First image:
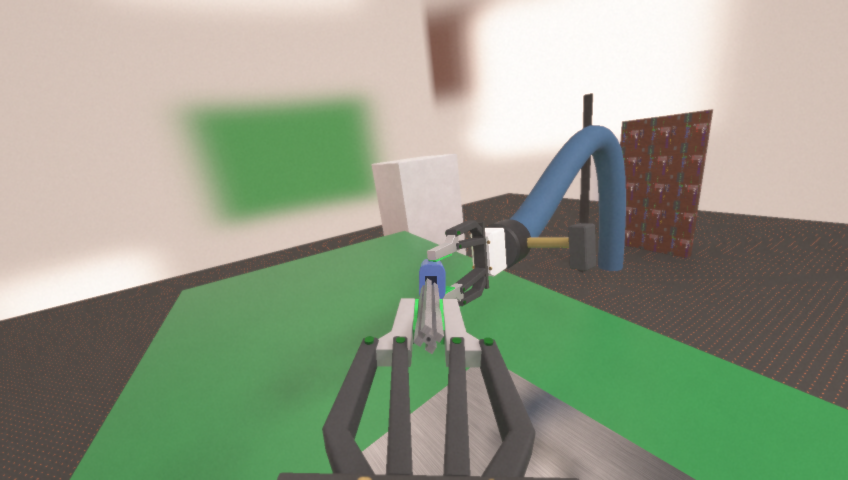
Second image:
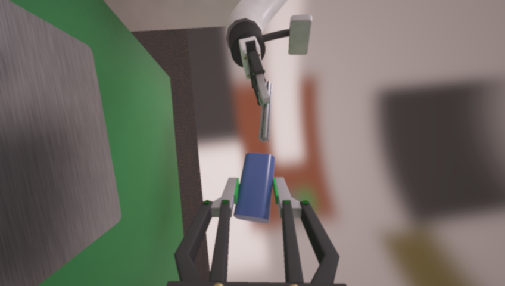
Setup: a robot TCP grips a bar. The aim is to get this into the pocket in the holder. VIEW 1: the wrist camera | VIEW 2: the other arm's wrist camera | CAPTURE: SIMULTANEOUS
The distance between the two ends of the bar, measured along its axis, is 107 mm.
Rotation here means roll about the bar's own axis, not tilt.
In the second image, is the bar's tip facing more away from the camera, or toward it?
Toward
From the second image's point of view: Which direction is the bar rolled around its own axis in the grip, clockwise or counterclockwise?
Counterclockwise
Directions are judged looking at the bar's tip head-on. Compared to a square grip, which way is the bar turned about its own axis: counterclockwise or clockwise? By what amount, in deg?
Counterclockwise, 32°
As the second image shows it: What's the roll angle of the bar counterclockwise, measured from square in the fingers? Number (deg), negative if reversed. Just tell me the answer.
32
